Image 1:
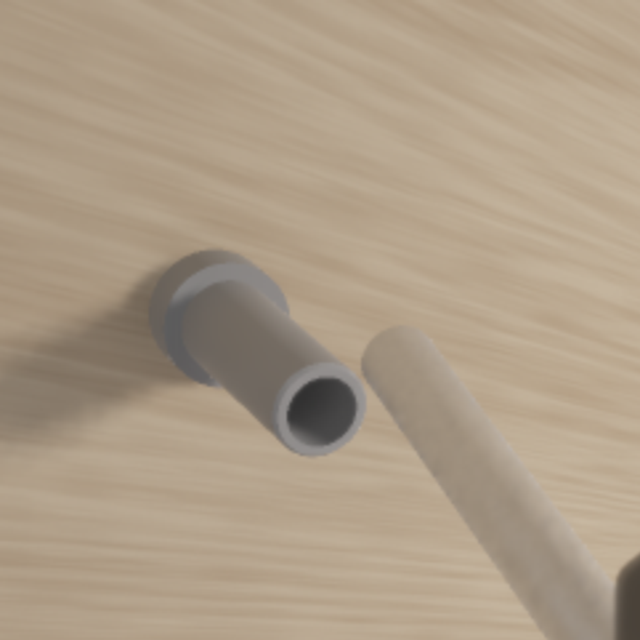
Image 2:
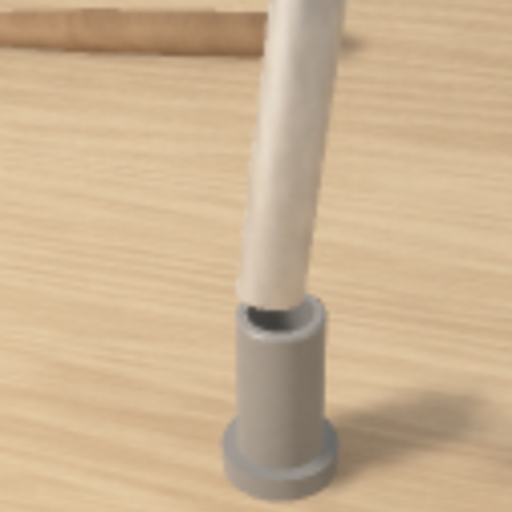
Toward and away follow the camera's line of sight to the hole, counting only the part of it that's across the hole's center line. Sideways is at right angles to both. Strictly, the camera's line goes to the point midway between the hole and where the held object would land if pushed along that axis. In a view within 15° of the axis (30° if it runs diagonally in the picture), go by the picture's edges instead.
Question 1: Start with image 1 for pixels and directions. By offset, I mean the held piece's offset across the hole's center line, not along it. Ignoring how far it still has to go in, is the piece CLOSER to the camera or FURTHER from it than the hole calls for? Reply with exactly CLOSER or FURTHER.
CLOSER

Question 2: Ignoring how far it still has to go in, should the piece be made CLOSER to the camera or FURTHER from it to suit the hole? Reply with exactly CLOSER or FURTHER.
FURTHER

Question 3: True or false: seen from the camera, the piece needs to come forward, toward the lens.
False

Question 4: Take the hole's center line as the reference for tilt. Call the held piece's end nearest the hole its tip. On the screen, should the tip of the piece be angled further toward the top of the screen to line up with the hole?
No

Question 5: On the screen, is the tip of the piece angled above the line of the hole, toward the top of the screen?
Yes

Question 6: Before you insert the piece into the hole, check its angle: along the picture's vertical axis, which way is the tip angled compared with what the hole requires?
Up

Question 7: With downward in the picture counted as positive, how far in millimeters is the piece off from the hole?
-9 mm

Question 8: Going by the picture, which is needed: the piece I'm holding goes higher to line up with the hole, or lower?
lower
